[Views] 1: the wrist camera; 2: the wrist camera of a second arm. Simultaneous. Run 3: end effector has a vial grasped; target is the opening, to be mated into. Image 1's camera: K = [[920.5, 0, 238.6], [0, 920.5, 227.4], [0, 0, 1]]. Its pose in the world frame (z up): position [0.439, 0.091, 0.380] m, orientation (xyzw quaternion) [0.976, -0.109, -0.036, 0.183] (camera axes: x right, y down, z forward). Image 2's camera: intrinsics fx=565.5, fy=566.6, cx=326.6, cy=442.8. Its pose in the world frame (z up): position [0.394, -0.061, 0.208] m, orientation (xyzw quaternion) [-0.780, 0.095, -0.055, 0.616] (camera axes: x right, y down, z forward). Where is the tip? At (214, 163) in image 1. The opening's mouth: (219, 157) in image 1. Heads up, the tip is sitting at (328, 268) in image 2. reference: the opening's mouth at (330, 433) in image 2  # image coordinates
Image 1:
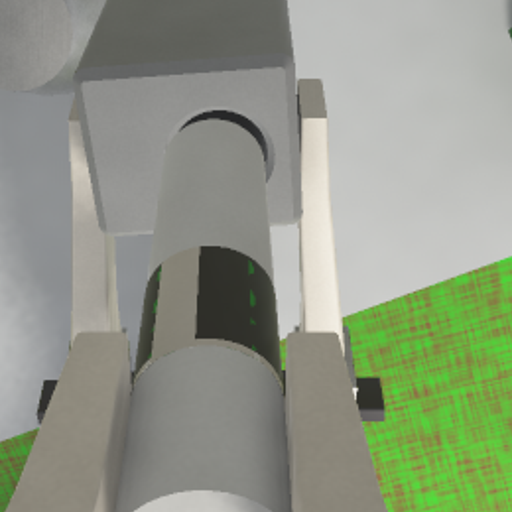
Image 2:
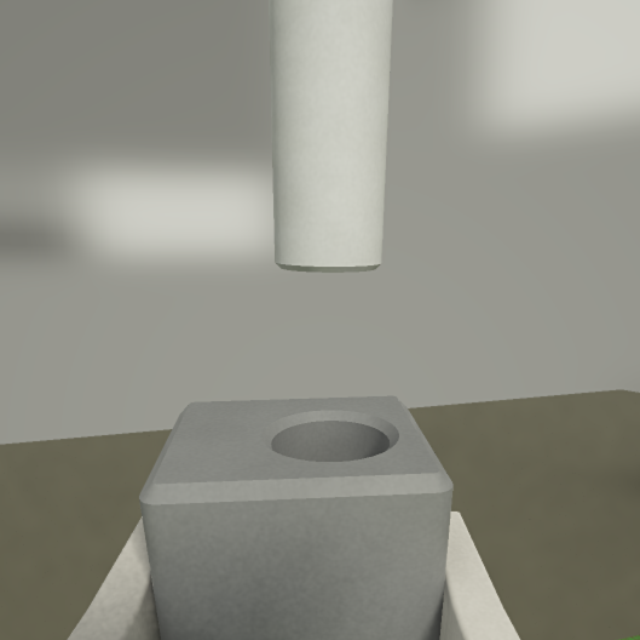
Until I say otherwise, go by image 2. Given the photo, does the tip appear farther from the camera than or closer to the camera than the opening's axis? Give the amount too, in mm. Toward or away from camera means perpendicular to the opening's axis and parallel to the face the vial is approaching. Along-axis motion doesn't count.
12.0 mm farther

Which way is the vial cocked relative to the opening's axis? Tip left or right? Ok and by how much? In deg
1° left

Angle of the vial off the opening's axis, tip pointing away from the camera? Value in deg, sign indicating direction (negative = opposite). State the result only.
-1
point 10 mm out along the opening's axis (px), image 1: (218, 178)
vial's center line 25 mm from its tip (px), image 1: (212, 230)
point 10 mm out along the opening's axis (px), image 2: (330, 378)
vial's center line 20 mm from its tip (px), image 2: (329, 141)
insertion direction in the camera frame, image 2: [0.01, 0.92, 0.39]
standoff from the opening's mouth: 26.9 mm
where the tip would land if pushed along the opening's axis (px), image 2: (329, 410)
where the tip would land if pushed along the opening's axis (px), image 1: (217, 106)

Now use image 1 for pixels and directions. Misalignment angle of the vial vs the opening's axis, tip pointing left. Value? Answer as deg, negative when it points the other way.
1

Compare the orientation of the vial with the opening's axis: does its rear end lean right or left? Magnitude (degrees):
1° right

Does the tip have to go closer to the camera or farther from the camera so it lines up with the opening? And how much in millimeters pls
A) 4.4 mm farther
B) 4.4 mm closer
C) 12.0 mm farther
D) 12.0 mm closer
C

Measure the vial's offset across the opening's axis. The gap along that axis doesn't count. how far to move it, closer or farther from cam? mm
farther, 12.0 mm
